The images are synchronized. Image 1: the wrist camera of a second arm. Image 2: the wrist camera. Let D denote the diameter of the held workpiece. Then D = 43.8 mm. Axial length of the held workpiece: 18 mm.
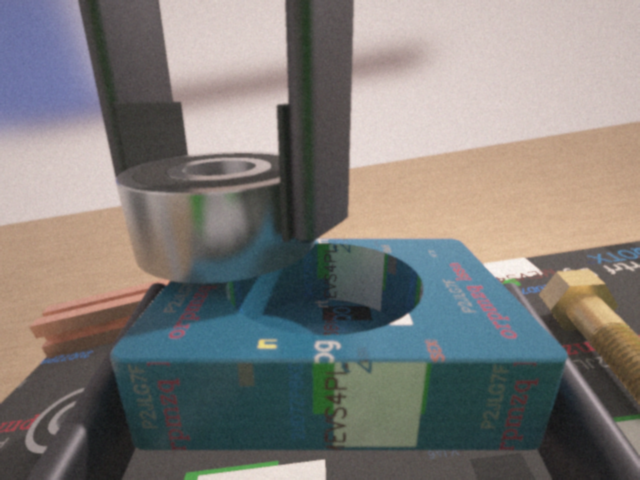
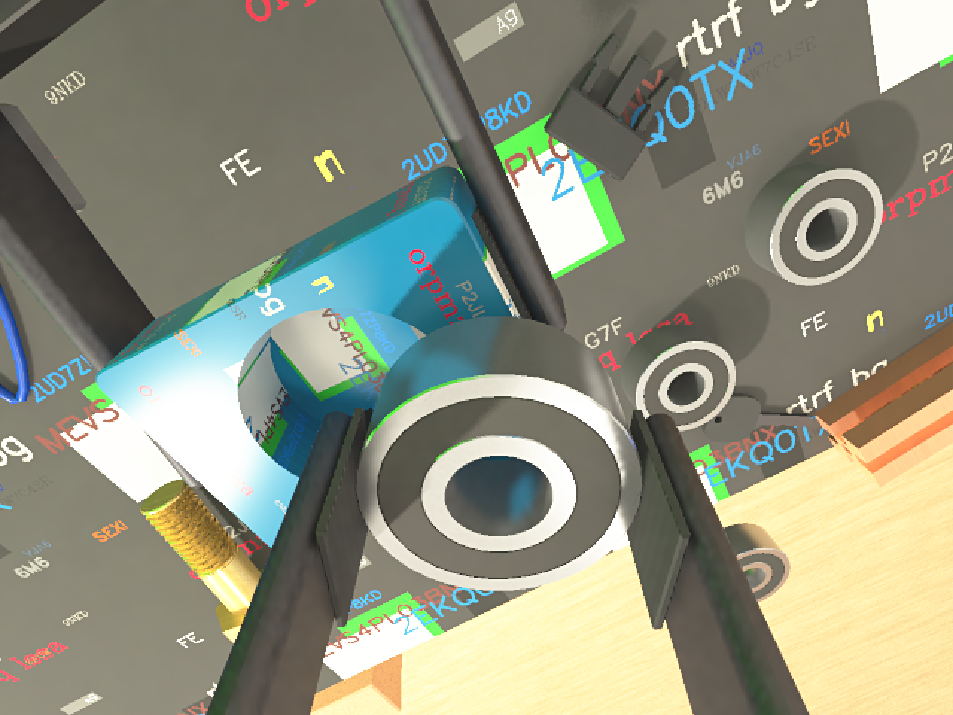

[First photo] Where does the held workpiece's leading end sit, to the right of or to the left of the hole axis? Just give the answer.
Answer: left

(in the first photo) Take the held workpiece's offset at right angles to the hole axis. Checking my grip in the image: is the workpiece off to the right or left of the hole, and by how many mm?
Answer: Left, 22.3 mm

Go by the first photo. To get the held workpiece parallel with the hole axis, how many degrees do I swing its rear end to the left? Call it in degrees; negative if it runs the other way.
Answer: -1

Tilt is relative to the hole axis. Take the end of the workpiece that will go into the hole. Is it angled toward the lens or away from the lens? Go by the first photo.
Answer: Away from the lens

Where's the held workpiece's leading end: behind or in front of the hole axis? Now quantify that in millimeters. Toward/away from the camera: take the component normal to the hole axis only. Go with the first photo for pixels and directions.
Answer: behind, 14.4 mm

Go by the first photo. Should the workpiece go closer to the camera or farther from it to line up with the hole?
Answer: Closer
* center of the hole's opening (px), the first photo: (324, 278)
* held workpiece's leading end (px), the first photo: (229, 240)
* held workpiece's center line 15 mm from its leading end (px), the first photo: (222, 181)
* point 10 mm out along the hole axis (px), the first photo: (325, 237)
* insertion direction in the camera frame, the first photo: [0.00, 0.93, 0.38]
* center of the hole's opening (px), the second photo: (356, 412)
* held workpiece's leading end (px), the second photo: (496, 425)
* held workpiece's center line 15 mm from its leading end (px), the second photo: (498, 482)
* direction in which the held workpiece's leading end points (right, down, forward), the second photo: [0.01, -0.51, 0.86]
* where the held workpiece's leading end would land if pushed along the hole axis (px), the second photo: (496, 408)
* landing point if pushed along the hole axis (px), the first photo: (231, 258)
